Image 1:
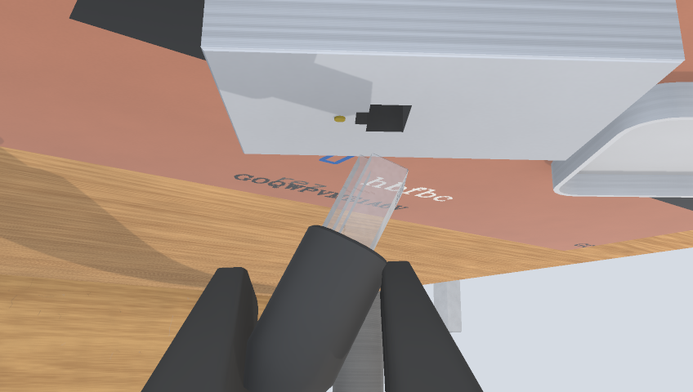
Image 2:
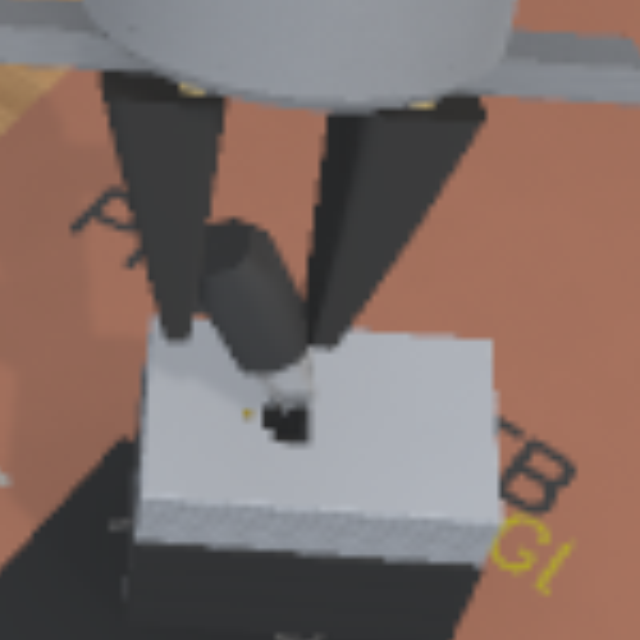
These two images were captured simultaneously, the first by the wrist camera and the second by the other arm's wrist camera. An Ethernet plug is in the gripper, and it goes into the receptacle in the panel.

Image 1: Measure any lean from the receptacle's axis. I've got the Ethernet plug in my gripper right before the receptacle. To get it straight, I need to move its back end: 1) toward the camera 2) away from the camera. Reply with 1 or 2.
2
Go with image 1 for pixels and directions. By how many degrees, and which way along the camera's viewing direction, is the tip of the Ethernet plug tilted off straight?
3° away from the camera
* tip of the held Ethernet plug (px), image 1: (388, 172)
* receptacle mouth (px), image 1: (387, 119)
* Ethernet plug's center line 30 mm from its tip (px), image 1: (307, 331)
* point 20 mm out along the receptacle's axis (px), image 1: (388, 228)
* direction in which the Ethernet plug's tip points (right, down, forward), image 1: [0.45, -0.85, 0.26]
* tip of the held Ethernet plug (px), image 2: (298, 383)
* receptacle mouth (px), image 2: (290, 418)
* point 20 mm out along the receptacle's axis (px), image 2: (305, 355)
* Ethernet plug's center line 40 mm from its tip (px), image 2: (225, 251)
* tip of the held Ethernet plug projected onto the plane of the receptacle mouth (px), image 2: (291, 414)
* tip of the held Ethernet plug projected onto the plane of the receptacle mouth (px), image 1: (388, 117)
